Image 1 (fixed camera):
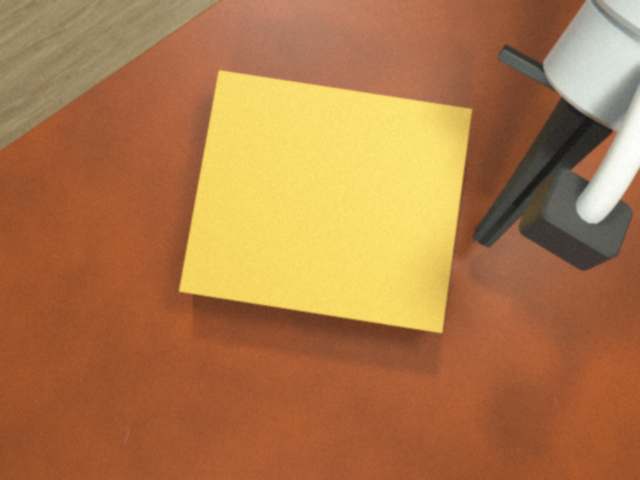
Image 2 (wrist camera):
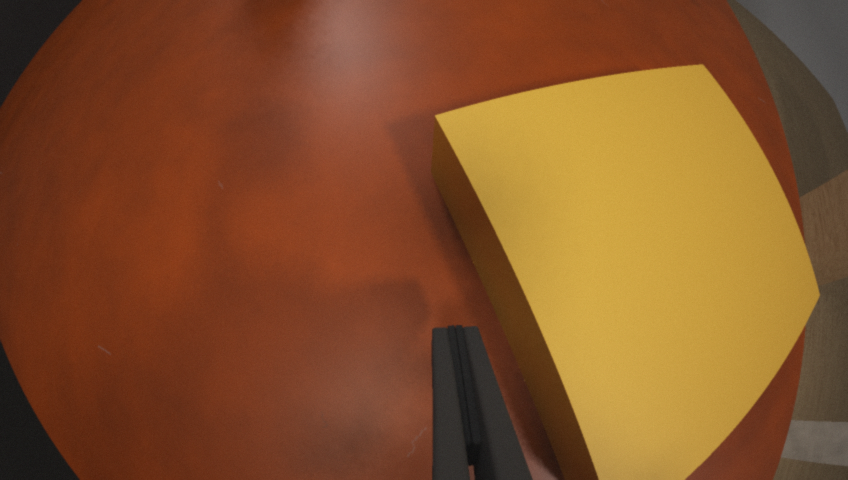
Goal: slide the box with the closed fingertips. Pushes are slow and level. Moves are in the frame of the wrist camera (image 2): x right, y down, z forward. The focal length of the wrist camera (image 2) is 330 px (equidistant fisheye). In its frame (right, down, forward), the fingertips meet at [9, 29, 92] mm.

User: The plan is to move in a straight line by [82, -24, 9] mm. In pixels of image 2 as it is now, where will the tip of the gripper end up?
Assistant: [665, 252]

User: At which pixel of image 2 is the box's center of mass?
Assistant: [683, 241]

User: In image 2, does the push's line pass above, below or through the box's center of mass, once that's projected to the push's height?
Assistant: Through it

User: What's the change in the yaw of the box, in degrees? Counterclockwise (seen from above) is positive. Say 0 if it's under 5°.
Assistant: 0
